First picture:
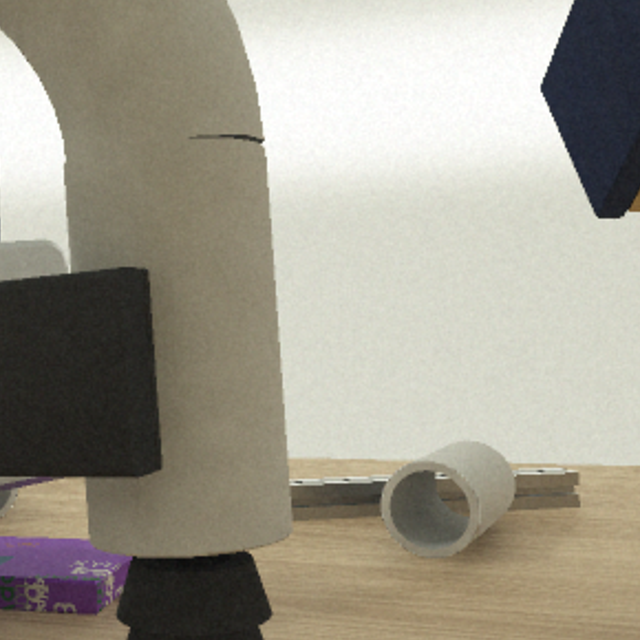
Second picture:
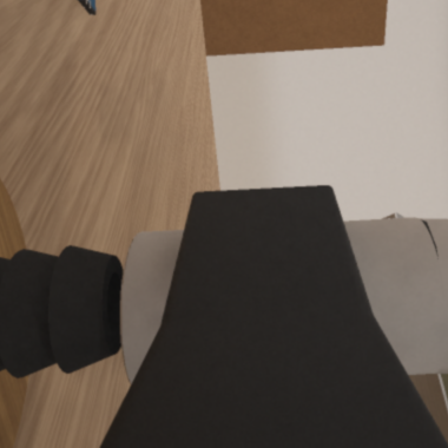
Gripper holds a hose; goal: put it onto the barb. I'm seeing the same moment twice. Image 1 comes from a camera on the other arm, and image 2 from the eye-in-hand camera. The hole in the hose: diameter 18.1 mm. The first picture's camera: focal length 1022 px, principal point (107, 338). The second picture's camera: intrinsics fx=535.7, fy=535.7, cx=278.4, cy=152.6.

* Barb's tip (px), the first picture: (191, 557)
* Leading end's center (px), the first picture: (190, 536)
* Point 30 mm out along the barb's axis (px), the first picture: (182, 294)
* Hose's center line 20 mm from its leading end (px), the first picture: (177, 356)
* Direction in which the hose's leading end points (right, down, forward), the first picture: [0.07, 1.00, -0.01]
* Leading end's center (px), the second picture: (140, 308)
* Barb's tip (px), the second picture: (115, 303)
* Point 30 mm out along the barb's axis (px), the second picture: (321, 285)
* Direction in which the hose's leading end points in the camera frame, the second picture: [-1.00, 0.05, -0.03]
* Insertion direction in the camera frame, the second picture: [-1.00, 0.07, -0.06]
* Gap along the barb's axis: 3.0 mm
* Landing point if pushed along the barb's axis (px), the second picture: (119, 310)
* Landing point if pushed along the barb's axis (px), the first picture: (191, 563)
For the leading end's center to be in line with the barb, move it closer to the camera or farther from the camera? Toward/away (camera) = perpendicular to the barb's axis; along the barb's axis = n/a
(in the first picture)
Farther
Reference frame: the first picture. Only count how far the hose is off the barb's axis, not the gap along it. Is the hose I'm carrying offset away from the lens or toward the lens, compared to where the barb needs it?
It's offset toward the lens.
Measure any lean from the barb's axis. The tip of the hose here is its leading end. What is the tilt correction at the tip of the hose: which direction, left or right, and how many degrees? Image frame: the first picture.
Left, 2°
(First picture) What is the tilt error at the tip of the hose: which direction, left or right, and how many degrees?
Right, 2°
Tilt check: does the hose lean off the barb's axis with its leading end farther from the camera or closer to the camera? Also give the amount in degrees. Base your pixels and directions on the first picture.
1 deg closer
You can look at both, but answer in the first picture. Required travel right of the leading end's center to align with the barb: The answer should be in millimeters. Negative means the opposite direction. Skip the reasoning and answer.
0.1
